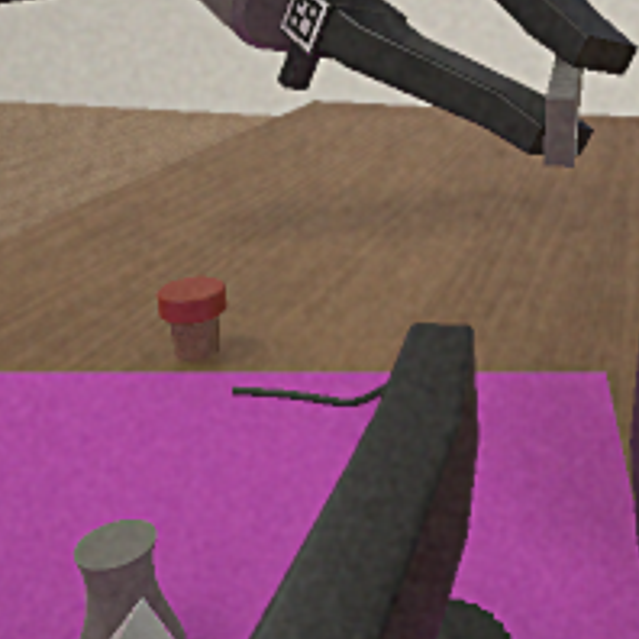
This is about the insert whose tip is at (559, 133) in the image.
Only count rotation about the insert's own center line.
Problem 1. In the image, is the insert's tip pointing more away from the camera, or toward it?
Toward
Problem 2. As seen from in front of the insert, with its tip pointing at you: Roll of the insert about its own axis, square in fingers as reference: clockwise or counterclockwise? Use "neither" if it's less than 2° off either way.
Counterclockwise
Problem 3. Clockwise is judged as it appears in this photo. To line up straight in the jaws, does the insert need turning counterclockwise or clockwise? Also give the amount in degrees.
Clockwise, 25°
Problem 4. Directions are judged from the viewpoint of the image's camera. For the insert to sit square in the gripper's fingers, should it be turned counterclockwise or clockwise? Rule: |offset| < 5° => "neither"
Clockwise
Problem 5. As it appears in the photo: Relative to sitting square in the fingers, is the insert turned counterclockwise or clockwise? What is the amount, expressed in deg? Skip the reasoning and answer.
Counterclockwise, 25°
